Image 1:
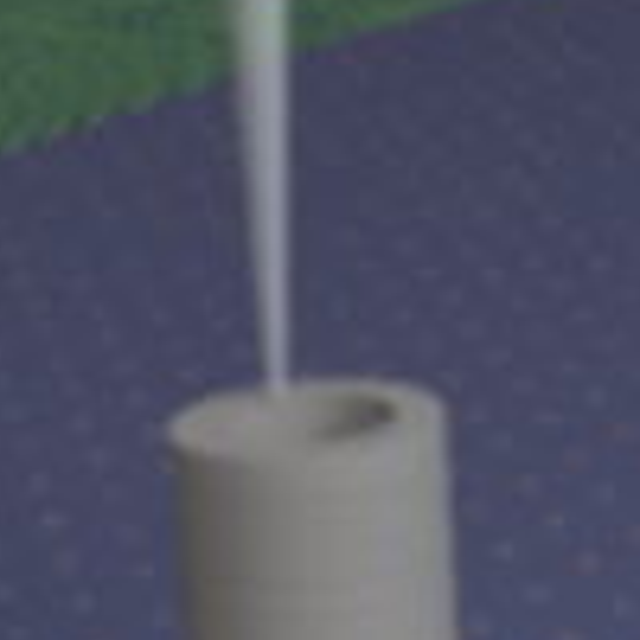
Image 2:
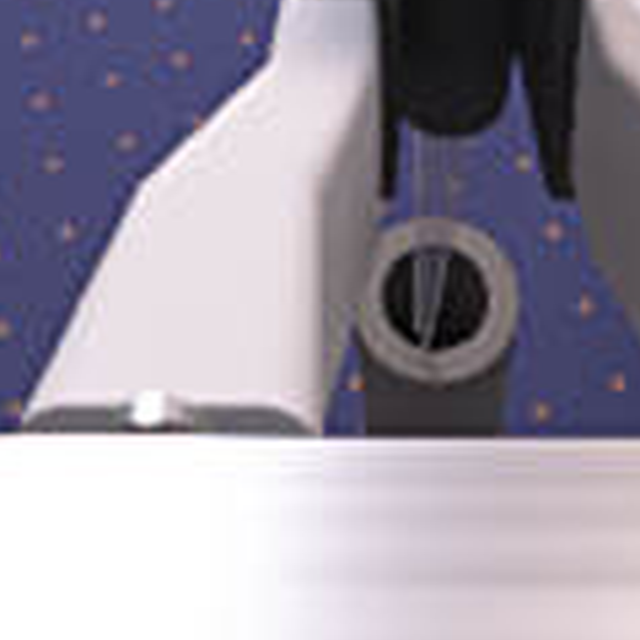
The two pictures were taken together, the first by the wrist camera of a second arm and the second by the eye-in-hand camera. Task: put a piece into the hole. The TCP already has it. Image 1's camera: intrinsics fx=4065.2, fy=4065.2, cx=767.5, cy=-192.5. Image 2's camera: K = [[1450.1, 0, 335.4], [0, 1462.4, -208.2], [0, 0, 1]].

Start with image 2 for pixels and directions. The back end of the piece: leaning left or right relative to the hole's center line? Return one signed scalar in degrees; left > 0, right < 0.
-2
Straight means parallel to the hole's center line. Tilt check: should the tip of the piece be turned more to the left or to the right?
right
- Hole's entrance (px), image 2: (434, 296)
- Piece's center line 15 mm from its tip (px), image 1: (265, 200)
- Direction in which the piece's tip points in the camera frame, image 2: [0.00, 0.71, 0.70]
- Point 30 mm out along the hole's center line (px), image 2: (436, 181)
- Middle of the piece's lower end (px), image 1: (275, 397)
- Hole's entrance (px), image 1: (306, 418)
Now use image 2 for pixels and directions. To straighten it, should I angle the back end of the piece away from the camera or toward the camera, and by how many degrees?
Toward the camera, 5 degrees
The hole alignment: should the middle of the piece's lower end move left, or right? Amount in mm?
1 mm right
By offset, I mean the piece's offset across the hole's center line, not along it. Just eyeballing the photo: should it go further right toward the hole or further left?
It should go further right.
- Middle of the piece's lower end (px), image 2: (423, 344)
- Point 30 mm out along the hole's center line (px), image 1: (281, 5)
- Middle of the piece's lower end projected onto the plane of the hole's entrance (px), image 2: (423, 345)
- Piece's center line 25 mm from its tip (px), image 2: (434, 236)
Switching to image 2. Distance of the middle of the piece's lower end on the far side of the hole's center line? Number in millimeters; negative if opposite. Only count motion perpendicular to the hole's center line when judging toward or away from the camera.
-6
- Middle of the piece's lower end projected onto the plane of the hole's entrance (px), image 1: (276, 399)
